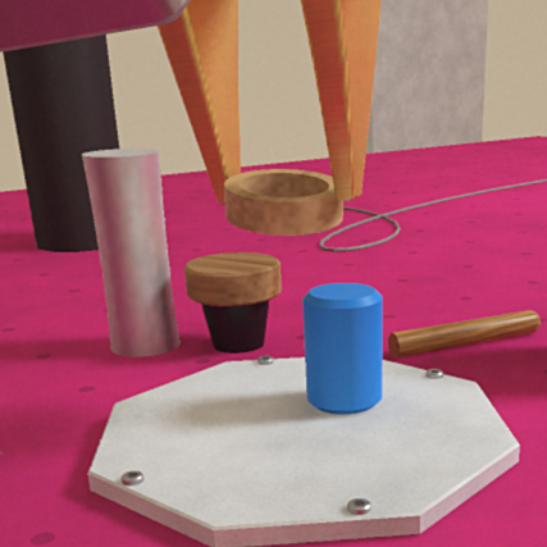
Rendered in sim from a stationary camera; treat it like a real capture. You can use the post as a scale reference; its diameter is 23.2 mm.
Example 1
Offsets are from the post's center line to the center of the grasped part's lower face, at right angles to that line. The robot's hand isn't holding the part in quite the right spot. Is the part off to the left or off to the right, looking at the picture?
It's off to the left.

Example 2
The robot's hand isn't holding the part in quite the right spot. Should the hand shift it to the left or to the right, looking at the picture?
It should shift it to the right.

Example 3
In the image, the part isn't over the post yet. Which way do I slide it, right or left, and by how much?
Right, 16 mm

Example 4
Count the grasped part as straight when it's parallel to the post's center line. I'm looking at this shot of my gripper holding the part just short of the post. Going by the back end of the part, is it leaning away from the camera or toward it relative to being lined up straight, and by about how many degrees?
Toward the camera, 7°

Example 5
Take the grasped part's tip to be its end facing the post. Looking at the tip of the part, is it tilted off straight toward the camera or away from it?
Away

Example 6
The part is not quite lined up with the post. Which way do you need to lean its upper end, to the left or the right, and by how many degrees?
To the left, 3°

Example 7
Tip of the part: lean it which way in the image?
Right

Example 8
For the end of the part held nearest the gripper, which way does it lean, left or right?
right

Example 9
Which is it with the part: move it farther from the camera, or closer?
Move it closer to the camera, 9 mm.
